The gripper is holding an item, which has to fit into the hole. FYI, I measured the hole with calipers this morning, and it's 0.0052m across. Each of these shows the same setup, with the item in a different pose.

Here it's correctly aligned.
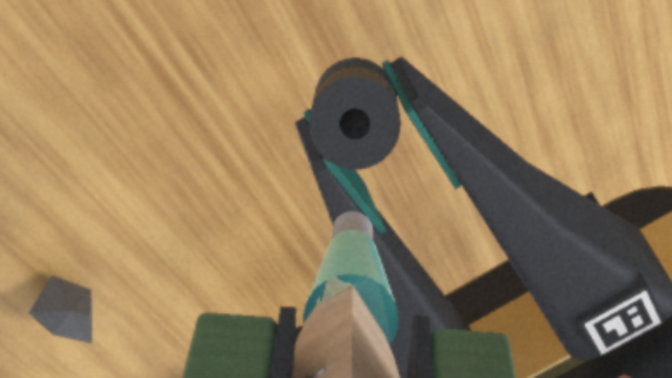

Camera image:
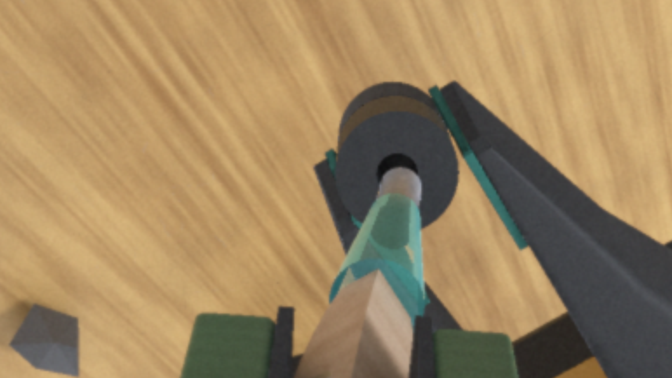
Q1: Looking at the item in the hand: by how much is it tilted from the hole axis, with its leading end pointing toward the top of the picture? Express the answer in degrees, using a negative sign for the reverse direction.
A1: 7
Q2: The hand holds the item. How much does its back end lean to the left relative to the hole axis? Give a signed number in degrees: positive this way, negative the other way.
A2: 6
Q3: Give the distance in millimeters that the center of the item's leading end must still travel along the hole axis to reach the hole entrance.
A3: Can't tell exactly when looking along the axis: roughly 2 to 18 mm. A side view would help.

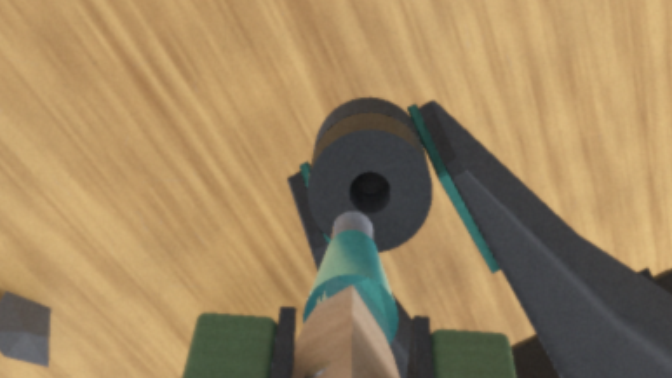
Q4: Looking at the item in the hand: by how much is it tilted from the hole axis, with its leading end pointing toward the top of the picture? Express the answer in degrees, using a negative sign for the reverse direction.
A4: 0
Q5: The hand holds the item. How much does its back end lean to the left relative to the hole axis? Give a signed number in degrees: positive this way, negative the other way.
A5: 0
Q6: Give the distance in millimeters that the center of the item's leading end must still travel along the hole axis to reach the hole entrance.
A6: Can't tell exactly when looking along the axis: roughly 0 to 14 mm. A side view would help.

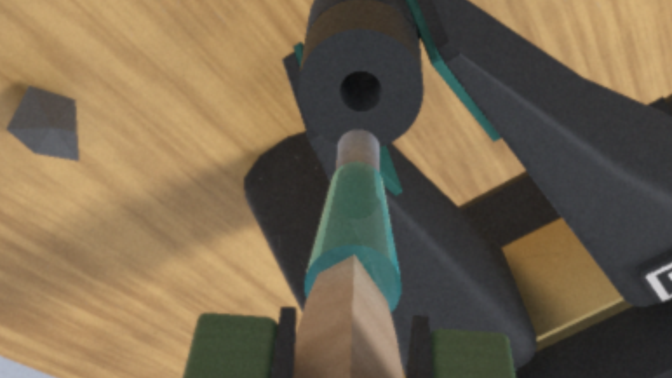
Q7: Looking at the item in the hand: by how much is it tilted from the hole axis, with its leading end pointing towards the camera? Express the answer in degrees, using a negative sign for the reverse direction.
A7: 0
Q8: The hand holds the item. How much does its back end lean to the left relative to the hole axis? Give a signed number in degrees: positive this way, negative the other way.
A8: 0
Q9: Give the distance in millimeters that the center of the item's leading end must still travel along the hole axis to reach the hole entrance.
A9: 15.2 mm

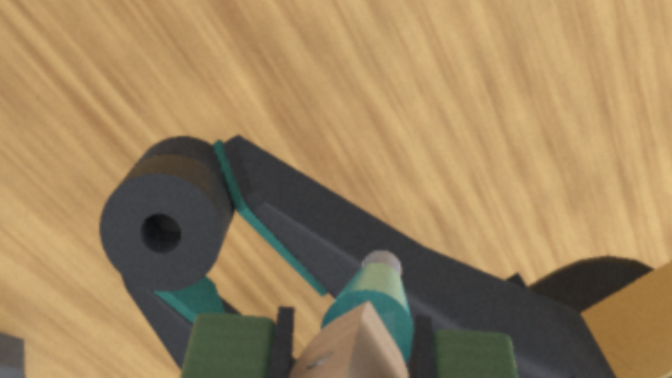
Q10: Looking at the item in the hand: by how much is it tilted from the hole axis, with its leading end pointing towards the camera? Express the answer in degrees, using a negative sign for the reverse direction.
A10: -5
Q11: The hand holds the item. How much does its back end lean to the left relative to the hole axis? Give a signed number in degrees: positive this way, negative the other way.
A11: 5
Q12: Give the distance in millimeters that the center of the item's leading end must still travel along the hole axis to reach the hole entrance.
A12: 11.6 mm

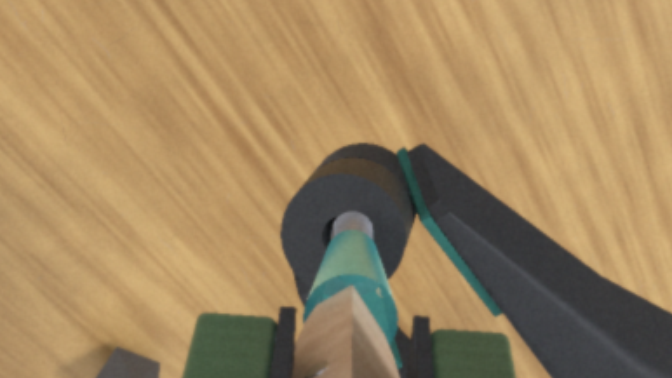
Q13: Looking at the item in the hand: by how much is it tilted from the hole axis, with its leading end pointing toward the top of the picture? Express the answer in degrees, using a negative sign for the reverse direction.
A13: 3
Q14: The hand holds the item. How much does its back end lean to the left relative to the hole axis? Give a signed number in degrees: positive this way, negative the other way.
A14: -7
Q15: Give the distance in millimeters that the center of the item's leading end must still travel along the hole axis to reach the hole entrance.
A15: 5.7 mm

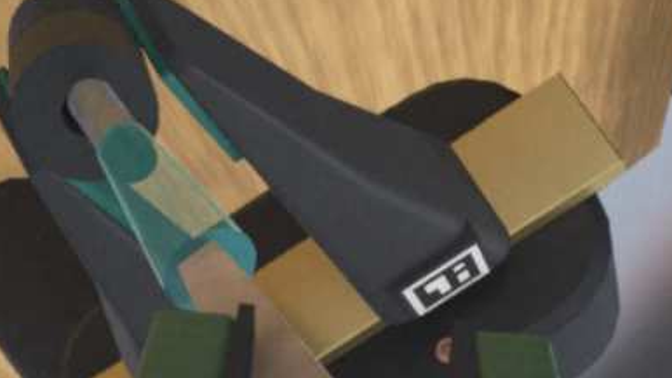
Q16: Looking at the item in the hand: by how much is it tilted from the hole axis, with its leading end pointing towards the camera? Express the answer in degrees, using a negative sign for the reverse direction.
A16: 12
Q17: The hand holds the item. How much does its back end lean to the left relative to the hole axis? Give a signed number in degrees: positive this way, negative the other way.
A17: -14
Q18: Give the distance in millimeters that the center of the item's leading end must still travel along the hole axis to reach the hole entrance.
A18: 3.1 mm

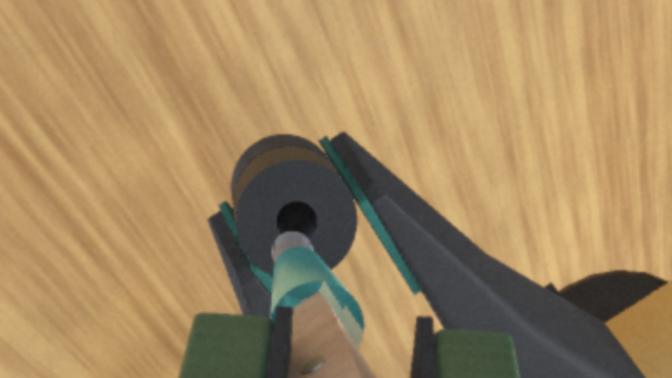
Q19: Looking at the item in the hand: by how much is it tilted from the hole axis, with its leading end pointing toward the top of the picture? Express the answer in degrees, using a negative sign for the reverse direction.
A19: 0
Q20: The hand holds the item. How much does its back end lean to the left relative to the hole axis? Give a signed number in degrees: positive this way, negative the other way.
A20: 0
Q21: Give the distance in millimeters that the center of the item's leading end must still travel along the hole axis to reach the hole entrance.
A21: Can't tell exactly when looking along the axis: roughly 1 to 17 mm. A side view would help.
